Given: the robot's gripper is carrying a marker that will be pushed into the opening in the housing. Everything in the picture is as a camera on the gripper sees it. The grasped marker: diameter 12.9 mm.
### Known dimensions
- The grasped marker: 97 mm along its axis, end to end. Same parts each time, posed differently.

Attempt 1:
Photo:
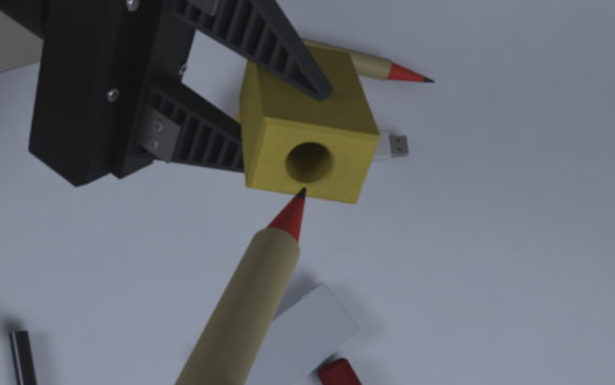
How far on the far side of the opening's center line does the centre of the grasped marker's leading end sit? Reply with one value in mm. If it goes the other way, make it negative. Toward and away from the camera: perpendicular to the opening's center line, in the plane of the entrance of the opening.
-5.2
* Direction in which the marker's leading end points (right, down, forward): [0.33, -0.59, 0.73]

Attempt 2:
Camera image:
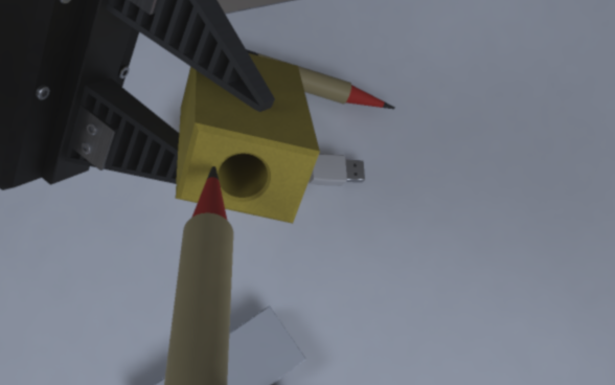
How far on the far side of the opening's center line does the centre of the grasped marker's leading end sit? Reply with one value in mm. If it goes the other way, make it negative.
-3.7
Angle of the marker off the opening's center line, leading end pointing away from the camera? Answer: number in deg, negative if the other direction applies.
-4
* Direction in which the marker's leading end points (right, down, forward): [0.05, -0.66, 0.75]

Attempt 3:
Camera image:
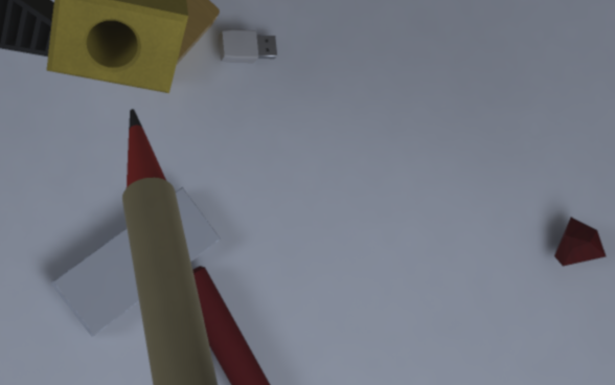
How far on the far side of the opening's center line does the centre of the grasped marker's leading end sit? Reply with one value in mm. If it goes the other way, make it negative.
4.6
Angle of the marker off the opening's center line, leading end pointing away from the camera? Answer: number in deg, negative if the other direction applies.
-9
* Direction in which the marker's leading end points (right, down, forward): [-0.19, -0.81, 0.56]

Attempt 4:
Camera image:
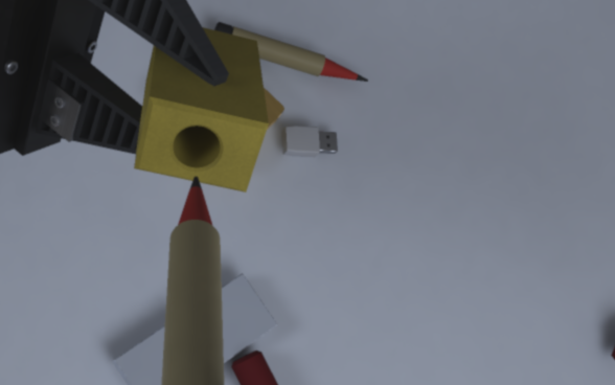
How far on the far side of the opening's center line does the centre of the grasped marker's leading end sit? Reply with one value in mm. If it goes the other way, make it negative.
0.0
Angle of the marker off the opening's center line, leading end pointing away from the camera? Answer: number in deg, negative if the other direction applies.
0
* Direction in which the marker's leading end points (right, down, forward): [-0.01, -0.63, 0.77]

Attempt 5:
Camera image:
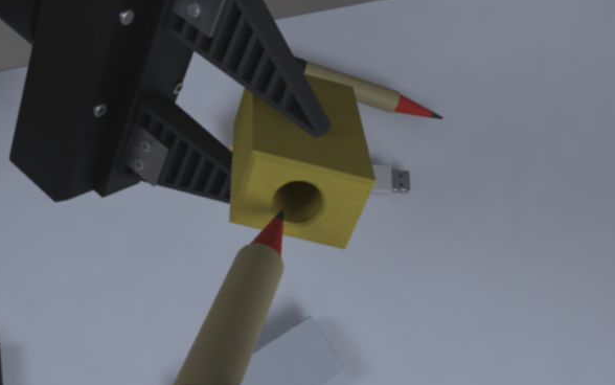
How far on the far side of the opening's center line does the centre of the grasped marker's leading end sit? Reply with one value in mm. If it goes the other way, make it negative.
2.2
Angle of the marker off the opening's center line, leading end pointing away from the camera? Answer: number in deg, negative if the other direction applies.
7
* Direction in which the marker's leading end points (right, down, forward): [0.27, -0.53, 0.81]

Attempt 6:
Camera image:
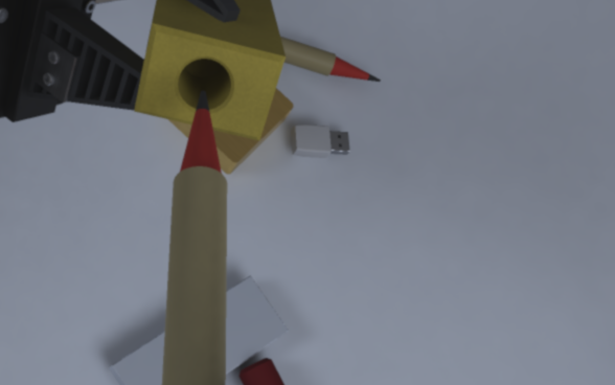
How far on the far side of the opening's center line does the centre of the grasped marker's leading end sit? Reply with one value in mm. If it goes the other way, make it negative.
-1.8
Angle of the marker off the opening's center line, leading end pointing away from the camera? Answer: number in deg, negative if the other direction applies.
-23
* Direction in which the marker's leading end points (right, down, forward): [0.02, -0.85, 0.53]

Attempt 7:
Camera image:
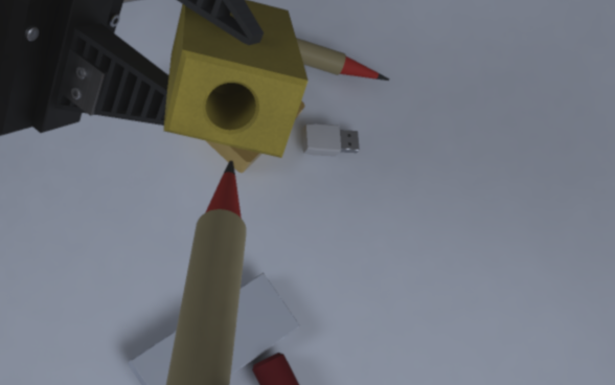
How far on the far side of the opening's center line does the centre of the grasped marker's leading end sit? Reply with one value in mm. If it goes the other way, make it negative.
11.1
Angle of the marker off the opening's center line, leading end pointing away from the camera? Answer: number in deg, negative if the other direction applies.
-6
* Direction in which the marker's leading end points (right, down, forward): [0.10, -0.68, 0.73]

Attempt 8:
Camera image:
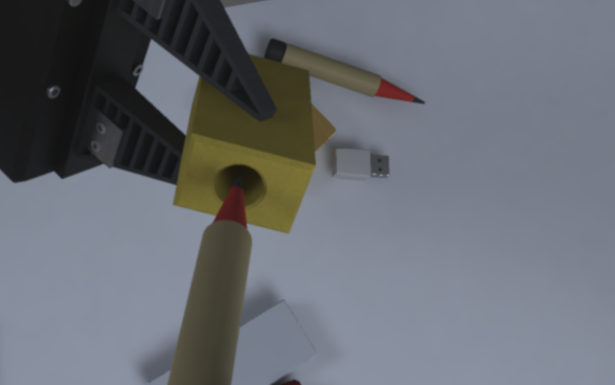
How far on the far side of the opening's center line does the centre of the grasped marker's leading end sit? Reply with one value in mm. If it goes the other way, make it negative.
-3.7
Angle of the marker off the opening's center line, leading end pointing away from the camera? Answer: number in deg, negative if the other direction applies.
0
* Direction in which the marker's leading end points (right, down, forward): [0.13, -0.63, 0.76]
